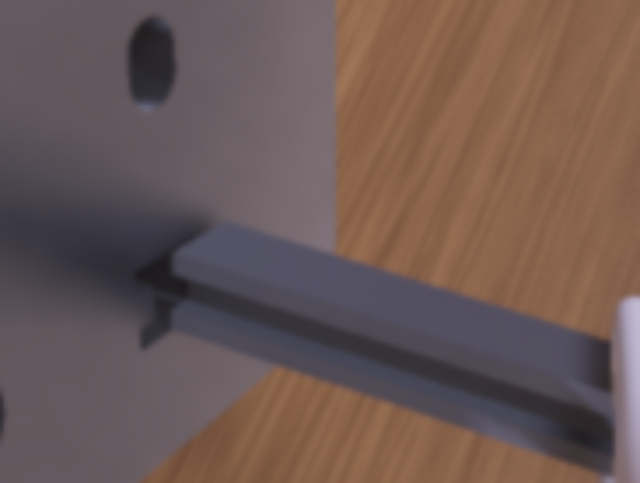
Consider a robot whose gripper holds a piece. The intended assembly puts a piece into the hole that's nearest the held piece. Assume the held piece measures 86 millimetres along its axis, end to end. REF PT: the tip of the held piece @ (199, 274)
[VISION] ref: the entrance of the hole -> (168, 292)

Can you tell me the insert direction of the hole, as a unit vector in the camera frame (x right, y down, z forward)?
[-0.93, -0.24, 0.26]
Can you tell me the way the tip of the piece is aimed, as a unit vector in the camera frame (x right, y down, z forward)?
[-0.94, -0.27, 0.20]
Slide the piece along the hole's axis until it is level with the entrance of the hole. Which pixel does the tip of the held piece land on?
(194, 272)
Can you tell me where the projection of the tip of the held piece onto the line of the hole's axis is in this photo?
(173, 293)
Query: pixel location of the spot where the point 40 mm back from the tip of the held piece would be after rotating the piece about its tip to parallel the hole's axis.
(523, 371)
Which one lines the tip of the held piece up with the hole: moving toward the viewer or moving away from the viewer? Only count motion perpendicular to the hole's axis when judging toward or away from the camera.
Toward
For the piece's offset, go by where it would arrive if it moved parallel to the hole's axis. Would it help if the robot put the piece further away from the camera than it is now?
No
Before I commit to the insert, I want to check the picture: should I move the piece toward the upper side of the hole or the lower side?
Move it toward the lower side in the picture.
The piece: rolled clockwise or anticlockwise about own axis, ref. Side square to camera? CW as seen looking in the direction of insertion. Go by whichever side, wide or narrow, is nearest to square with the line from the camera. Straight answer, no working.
Anticlockwise
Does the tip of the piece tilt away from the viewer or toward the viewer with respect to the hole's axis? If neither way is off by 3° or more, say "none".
Toward
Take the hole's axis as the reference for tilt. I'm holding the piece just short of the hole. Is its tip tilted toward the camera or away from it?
Toward the camera.
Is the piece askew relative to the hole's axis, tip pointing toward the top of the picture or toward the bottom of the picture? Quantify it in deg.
Up, 1°
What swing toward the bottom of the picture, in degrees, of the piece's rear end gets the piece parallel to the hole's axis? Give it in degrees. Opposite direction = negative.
-1
